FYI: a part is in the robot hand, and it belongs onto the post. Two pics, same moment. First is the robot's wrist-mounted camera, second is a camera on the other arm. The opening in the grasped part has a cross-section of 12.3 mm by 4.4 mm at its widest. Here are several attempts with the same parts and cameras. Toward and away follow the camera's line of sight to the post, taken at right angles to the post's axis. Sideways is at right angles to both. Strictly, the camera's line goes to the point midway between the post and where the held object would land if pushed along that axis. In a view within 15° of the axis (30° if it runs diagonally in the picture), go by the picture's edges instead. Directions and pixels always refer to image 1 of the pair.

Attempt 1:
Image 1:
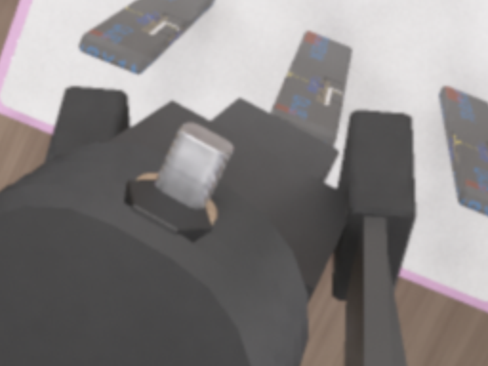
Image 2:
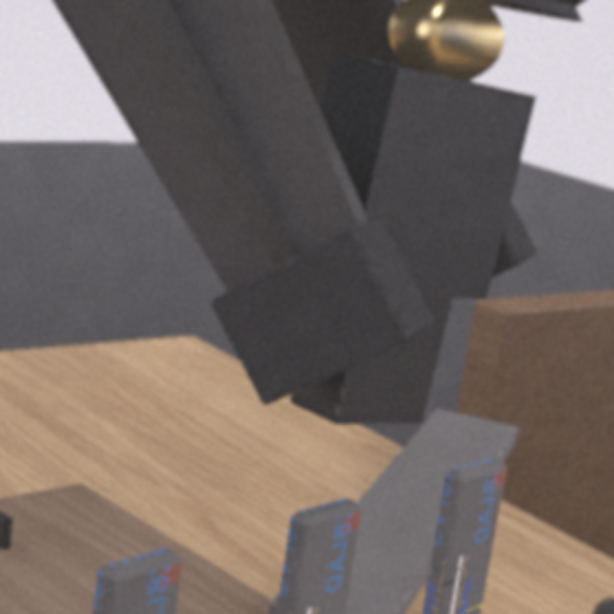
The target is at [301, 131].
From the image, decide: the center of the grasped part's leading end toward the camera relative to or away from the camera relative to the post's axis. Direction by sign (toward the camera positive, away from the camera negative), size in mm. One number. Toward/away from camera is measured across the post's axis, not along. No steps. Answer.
0
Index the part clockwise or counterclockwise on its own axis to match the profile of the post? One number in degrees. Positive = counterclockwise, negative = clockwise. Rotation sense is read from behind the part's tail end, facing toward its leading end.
+4
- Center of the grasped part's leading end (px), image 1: [276, 149]

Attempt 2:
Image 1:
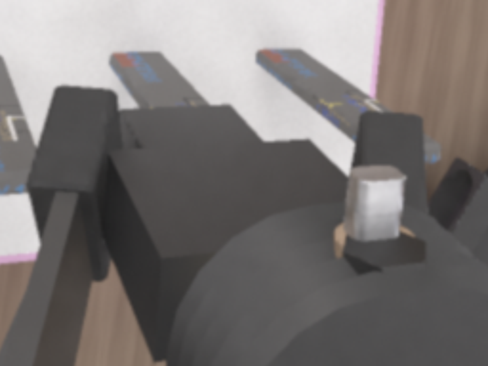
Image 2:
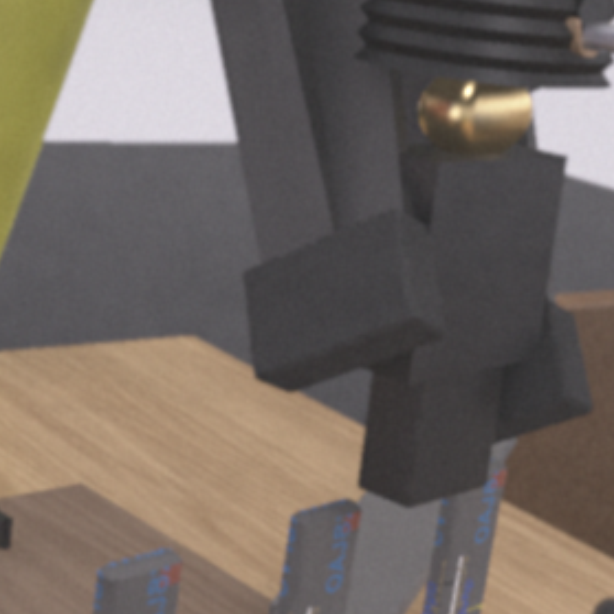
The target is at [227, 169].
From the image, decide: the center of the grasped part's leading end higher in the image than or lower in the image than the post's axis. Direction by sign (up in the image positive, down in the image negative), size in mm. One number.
+8
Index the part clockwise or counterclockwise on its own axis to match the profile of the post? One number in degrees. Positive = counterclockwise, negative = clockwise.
0
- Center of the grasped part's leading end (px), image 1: [174, 135]

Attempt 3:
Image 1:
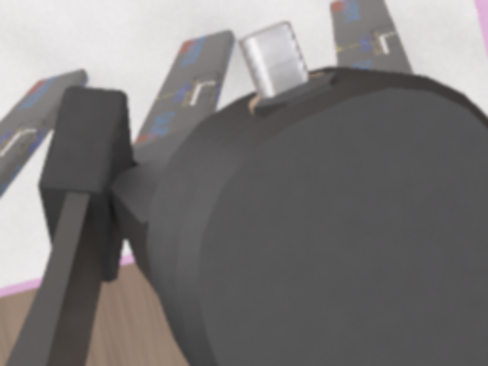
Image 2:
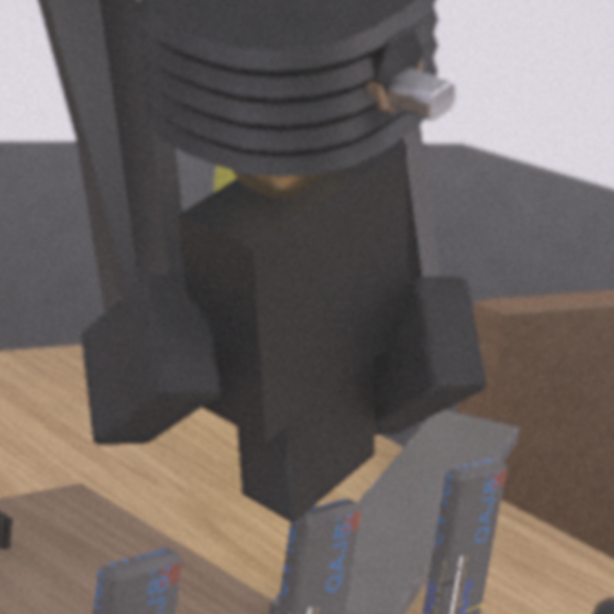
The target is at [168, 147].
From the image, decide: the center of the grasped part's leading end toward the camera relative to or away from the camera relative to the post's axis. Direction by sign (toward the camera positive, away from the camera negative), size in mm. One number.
+1
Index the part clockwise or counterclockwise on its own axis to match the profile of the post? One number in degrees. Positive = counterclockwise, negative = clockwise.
-4
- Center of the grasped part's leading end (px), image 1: [189, 159]

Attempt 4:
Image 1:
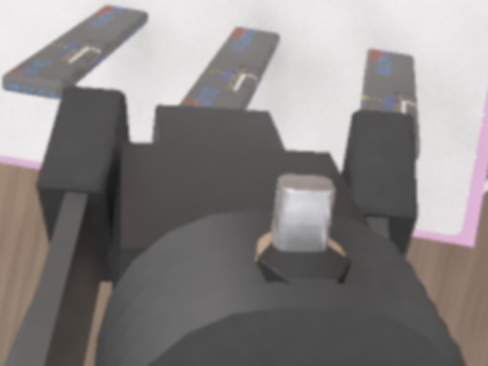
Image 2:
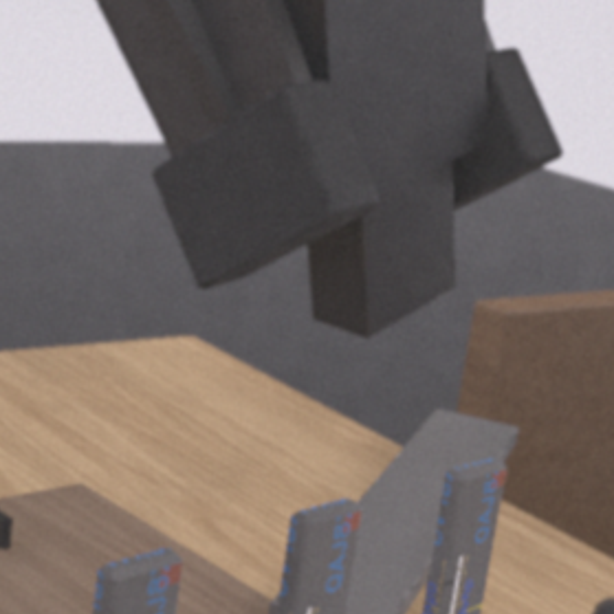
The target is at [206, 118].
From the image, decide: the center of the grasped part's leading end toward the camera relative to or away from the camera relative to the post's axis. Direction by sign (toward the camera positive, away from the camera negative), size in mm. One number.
+10
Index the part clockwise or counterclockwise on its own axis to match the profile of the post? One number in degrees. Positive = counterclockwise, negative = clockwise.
-1
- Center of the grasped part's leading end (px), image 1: [210, 136]
